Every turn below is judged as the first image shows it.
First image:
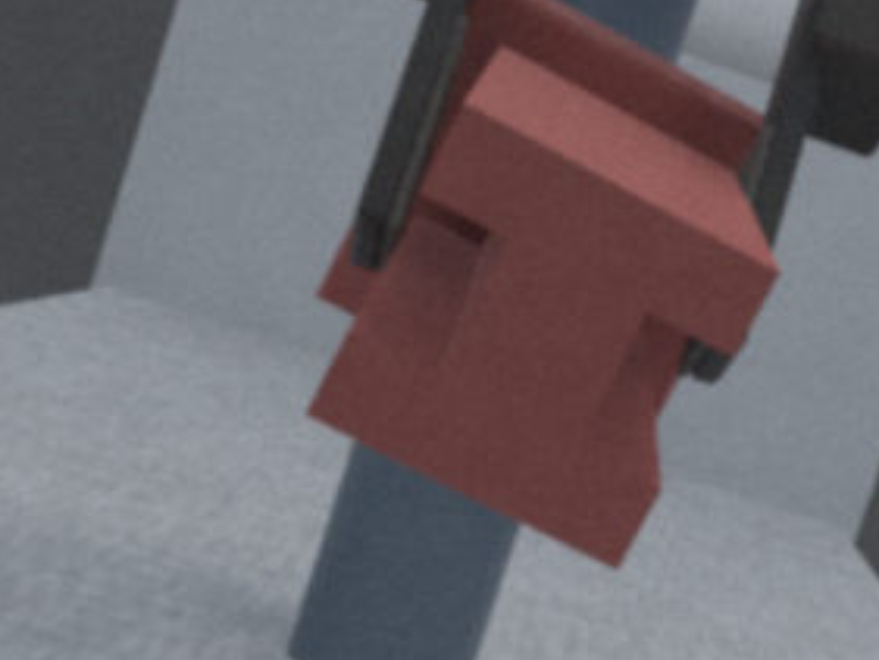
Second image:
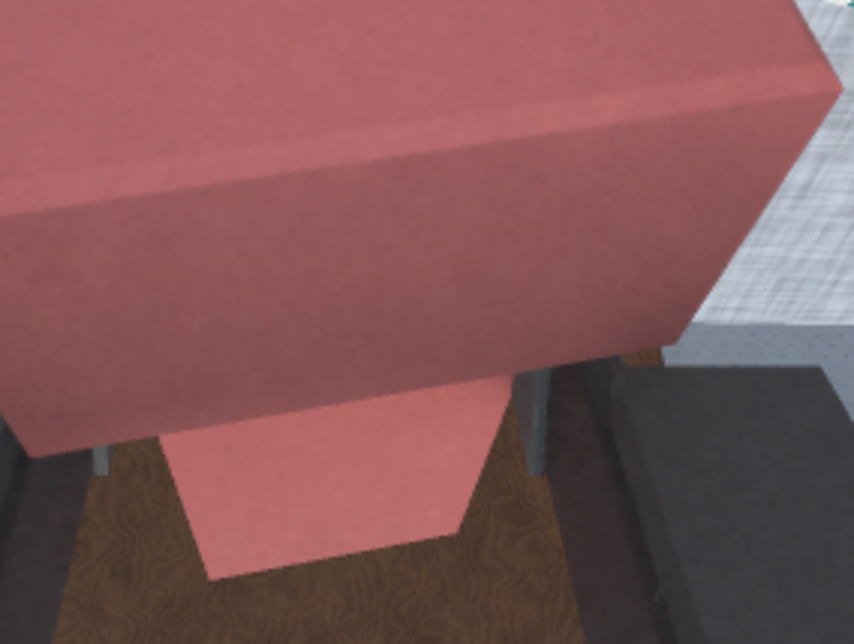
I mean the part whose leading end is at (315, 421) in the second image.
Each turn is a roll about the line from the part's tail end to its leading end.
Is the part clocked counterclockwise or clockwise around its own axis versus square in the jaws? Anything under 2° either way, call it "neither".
Clockwise
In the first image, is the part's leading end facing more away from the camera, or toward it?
Toward
